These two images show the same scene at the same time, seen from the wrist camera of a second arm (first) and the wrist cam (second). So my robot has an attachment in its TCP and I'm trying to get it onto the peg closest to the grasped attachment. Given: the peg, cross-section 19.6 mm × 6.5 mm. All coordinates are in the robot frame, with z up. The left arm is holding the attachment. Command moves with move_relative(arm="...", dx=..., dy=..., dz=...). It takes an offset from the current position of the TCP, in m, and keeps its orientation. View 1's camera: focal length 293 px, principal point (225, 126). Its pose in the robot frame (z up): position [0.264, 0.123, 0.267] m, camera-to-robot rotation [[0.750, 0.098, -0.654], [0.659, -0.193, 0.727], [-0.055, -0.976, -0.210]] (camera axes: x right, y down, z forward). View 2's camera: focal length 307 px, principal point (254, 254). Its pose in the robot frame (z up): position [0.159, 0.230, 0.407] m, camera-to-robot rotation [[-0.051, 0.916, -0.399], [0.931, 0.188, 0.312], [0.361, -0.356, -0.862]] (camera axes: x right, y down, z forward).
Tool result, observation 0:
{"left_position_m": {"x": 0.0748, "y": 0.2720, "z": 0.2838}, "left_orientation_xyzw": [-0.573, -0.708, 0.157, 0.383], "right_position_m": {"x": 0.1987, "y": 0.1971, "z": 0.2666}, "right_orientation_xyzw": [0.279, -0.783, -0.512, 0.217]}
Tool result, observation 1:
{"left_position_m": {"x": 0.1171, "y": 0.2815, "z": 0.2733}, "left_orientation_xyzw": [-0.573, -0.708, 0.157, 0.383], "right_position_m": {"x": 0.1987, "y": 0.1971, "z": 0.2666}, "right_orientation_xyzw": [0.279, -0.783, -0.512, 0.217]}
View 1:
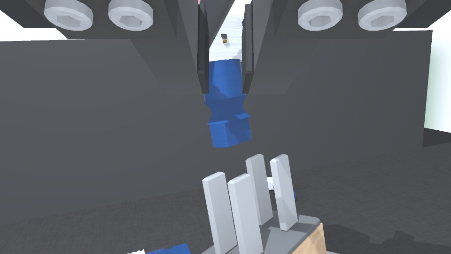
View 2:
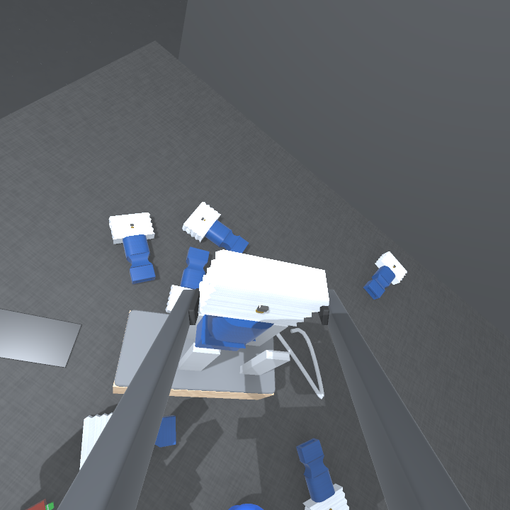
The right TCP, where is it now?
{"x": 0.1987, "y": 0.1971, "z": 0.2666}
